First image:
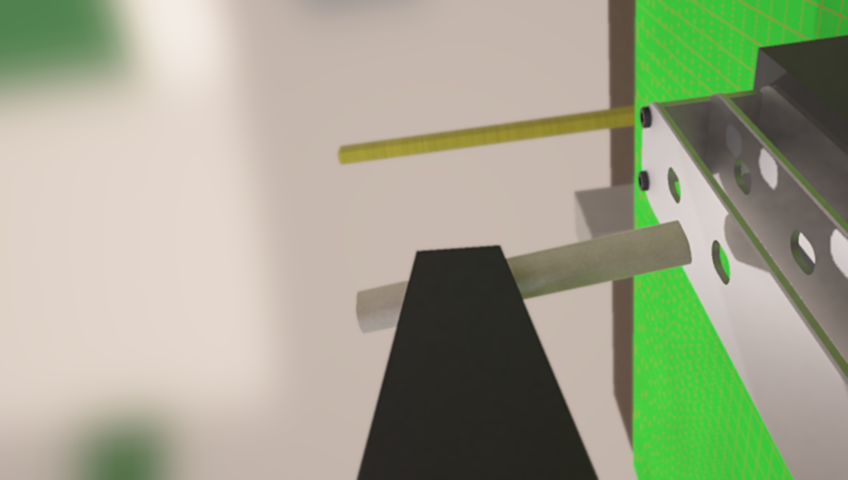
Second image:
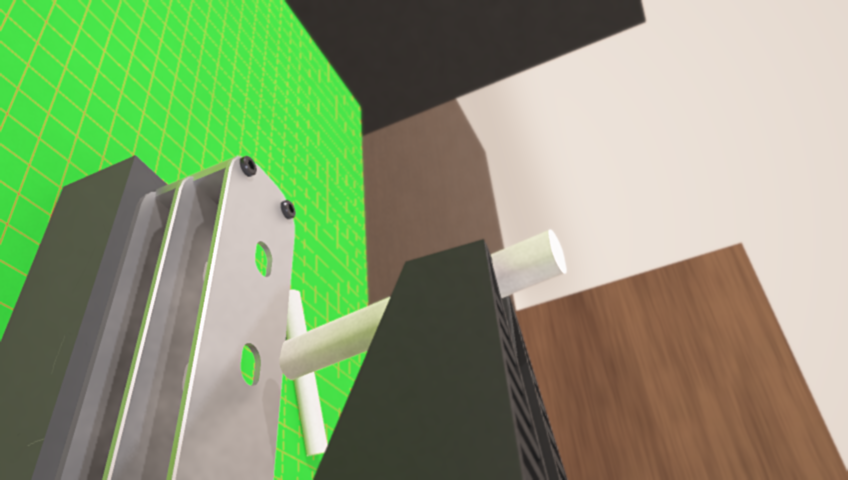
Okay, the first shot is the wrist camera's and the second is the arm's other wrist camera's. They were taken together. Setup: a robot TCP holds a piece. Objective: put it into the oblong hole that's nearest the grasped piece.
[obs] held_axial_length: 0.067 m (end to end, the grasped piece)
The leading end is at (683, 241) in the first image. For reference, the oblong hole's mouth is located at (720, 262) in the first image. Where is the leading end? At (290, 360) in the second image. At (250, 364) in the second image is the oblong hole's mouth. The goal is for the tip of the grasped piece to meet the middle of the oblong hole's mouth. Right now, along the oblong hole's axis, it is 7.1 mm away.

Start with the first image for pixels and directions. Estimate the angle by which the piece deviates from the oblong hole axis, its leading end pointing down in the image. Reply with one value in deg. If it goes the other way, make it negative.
-6
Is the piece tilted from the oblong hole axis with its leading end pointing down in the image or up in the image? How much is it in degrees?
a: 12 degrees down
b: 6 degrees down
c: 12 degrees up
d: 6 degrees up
d
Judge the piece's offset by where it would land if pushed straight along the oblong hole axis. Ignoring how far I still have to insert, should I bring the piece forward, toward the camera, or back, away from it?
I should bring it back.
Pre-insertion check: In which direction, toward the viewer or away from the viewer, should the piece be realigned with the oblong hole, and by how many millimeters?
Away from the viewer, 1.9 mm
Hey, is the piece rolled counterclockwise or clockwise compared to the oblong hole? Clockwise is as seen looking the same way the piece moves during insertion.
Clockwise
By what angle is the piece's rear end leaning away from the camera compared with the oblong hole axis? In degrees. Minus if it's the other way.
4
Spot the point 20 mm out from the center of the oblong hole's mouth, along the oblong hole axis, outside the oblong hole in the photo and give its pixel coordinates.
(619, 274)
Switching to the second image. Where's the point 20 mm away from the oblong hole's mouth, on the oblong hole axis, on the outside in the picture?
(327, 340)
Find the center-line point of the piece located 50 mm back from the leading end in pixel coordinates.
(479, 282)
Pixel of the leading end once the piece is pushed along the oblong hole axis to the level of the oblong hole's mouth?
(264, 368)
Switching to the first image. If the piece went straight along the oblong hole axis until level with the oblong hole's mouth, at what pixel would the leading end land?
(720, 237)
